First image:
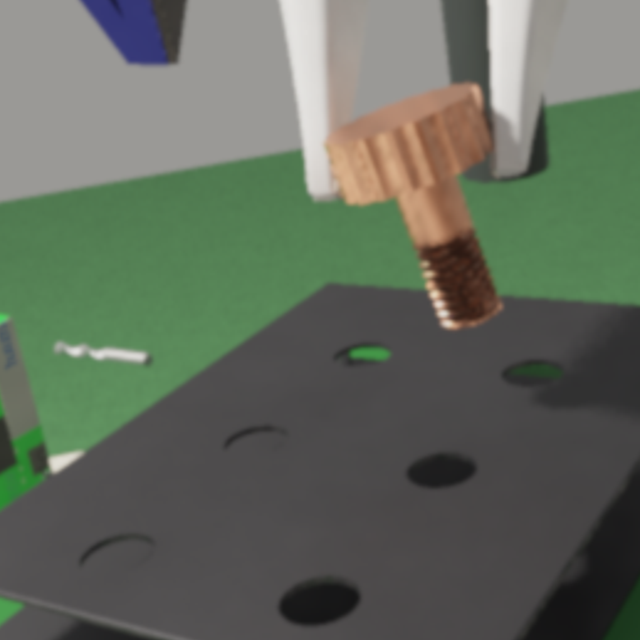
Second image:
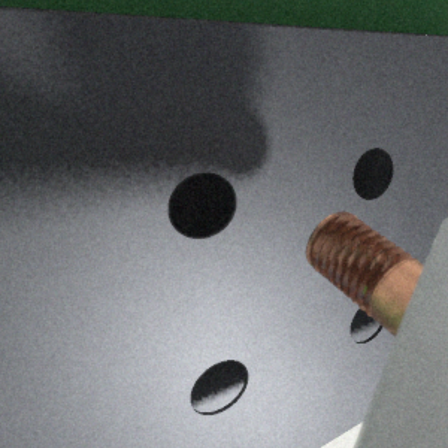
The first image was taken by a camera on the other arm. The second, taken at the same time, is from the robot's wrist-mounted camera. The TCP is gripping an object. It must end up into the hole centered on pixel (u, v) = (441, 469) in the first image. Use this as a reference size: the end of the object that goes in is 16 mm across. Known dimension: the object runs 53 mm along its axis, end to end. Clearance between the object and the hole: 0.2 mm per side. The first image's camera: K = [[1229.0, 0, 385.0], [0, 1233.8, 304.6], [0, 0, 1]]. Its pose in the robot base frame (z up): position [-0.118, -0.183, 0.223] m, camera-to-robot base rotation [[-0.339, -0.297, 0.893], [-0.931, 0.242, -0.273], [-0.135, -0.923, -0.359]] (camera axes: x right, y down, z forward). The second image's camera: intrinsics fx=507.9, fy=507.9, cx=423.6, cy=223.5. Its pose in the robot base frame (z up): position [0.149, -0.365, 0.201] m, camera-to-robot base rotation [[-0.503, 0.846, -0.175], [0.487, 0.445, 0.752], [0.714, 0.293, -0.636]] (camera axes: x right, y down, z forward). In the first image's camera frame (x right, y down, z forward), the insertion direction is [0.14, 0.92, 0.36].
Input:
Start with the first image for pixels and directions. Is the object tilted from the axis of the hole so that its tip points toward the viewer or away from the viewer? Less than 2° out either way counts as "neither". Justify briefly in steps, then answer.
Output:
If it were straight, the object would be seen about 68° from end-on
It's seen about 71° from end-on
Its rear end leans 71 - 68 = 3° away from the viewer, so its tip points toward the viewer
=> toward

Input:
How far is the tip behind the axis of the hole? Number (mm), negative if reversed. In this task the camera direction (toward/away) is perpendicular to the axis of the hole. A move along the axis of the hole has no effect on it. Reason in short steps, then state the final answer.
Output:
The first image: tip at (472, 315), hole at (441, 469)
The second image: tip at (331, 239), hole at (373, 174)
Let g be the gap along the axis, d the offset away from the first image's camera, and s the offset to the right in the first image
s ≈ 11.7 mm
In the first image it looks 36.0 mm out along the axis: 0.88 g + 0.48 d - 0.01 s = 36.0
In the second image it looks -4.4 mm out along the axis: 0.69 g - 0.44 d - 0.58 s = -4.4
Solving: g = 23.7 mm, d = 31.8 mm
=> +31.8

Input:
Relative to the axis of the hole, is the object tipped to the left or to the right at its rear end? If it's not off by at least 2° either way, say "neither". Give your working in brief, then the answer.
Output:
Tip at (472, 315)
50 mm back along its center line: (402, 124)
If it were straight, that would be at (448, 115)
The difference has a component of 46.6 px to the left
At about 4.32 px/mm, that's 46.6 / 4.32 = 10.8 mm
Its rear end leans asin(10.8 / 50) = 12° that way, so its tip points to the right
=> left

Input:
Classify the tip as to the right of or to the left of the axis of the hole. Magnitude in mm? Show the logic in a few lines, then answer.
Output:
Tip at (472, 315), hole at (441, 469)
Gap along the axis ≈ 23.9 mm
Pushed straight in, it lands at (482, 403)
Its miss has a component of 48.9 px to the right
Scale that way ≈ 4.17 px/mm
Offset = 48.9 / 4.17 = 11.7 mm
=> right, 11.7 mm
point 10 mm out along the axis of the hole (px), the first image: (436, 430)
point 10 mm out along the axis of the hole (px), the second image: (395, 182)
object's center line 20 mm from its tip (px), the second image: (389, 284)
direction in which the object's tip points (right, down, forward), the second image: [-0.72, -0.47, 0.50]
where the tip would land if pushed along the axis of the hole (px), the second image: (277, 211)
